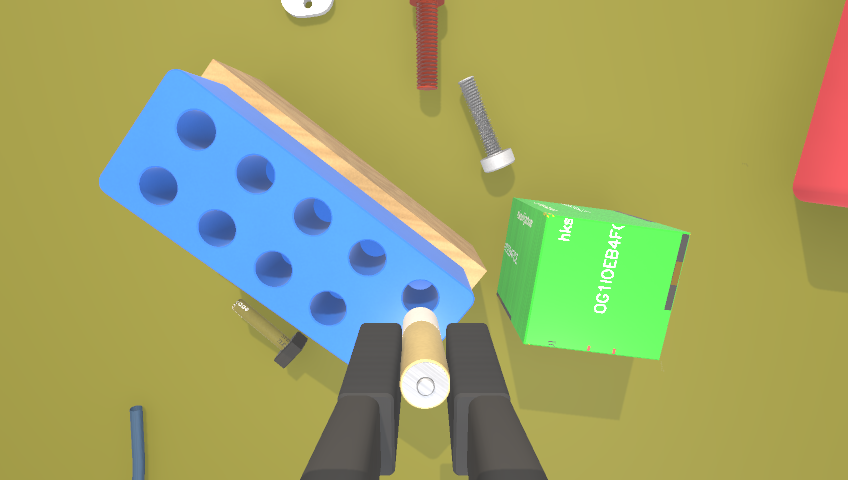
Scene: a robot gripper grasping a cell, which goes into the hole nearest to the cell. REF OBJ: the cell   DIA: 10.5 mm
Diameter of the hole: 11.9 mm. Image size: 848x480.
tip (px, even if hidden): [420, 324]
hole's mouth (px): [420, 297]
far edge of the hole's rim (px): [420, 315]
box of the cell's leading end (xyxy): [403, 307, 437, 340]
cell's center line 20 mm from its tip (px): [422, 346]
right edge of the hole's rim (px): [438, 297]
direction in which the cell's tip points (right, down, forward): [-0.03, -0.10, 0.99]
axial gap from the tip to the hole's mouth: 14.7 mm
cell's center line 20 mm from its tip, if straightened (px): [420, 353]
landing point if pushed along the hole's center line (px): [420, 307]
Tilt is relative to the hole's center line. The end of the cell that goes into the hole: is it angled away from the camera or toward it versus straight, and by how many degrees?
Away from the camera, 6°
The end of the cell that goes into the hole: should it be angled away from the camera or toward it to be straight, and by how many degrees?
Toward the camera, 6°
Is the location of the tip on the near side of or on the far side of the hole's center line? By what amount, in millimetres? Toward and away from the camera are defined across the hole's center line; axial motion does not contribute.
3.3 mm to the far side
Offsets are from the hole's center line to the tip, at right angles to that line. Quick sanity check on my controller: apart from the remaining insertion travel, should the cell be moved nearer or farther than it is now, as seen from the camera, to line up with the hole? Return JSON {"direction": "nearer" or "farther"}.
{"direction": "nearer"}
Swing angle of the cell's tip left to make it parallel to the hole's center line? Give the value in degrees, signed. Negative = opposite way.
-1
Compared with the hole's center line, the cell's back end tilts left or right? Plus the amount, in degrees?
1° right
